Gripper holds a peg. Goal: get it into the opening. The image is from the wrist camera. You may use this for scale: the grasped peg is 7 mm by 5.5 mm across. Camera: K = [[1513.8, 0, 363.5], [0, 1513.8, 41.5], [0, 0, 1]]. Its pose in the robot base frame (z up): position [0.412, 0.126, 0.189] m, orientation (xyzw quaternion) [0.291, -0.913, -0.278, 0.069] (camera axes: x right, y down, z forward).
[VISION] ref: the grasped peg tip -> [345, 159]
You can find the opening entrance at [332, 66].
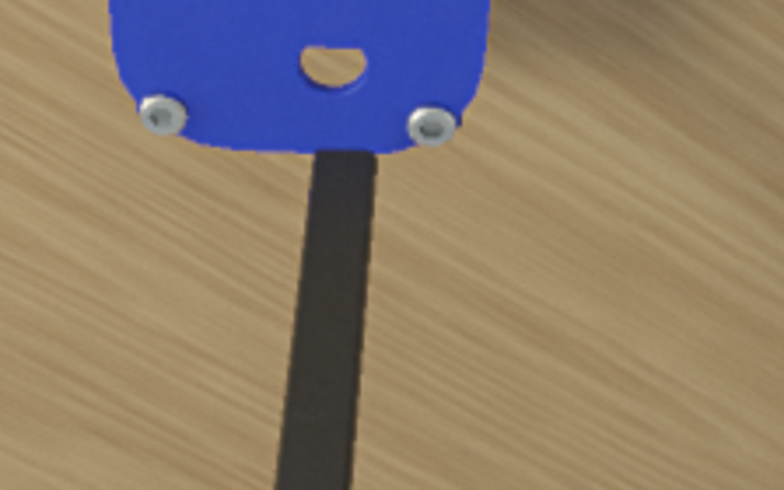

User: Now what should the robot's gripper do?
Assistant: Swing the peg's rear end 12 degrees nearer to the camera, pivoting on its tip. Twist it 3 degrees clockwise, as seen from its rear end. Move the peg 2 mm to the left and 3 mm nearer to the camera. Then slide it straight in.

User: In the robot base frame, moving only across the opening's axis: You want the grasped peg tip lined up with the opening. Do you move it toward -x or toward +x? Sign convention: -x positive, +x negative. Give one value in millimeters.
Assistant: -4

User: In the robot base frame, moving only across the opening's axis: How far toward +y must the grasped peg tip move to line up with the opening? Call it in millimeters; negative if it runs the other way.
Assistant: -2

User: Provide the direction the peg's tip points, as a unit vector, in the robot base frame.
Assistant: [0.09, -0.18, -0.98]

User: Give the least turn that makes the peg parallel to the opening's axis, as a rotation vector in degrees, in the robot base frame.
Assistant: [11, 5, 0]

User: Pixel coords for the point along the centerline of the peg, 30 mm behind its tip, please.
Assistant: [321, 404]

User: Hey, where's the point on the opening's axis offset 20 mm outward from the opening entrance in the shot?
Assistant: [322, 177]

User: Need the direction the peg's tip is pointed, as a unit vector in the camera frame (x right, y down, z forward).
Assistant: [0.07, -0.71, 0.71]

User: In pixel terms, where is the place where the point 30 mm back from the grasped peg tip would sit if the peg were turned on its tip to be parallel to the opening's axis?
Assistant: [330, 362]

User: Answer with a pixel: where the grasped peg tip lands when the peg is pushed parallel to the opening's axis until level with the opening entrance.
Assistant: [350, 93]
